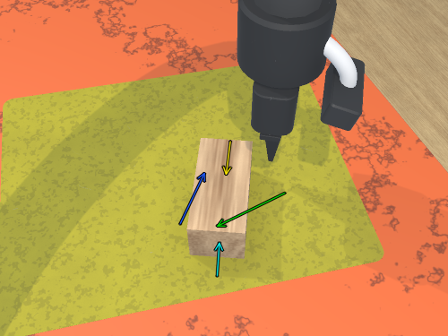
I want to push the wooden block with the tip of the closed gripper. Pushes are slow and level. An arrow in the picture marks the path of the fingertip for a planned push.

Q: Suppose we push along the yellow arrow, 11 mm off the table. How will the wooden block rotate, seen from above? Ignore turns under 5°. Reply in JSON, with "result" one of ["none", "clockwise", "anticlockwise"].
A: {"result": "none"}
